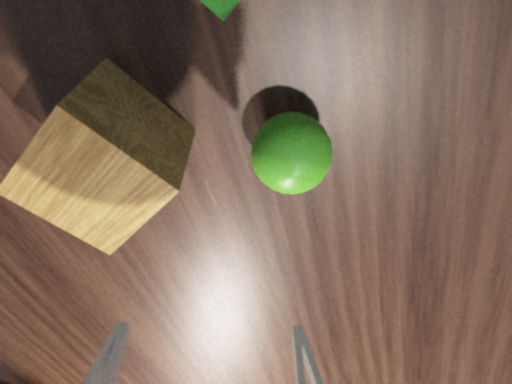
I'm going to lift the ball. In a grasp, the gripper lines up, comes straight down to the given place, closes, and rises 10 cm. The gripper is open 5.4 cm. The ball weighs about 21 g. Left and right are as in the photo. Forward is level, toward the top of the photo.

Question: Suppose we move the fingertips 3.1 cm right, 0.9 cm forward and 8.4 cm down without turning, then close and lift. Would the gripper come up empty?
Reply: No.

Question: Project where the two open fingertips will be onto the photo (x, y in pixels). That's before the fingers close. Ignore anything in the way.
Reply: (233, 164) and (340, 168)

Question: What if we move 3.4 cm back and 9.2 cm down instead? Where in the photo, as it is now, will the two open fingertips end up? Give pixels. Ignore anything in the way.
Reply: (183, 218) and (275, 220)

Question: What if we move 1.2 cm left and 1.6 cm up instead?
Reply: (74, 373) and (256, 376)

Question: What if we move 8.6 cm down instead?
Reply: (174, 177) and (278, 180)

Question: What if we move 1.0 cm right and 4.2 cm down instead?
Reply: (179, 237) and (307, 240)
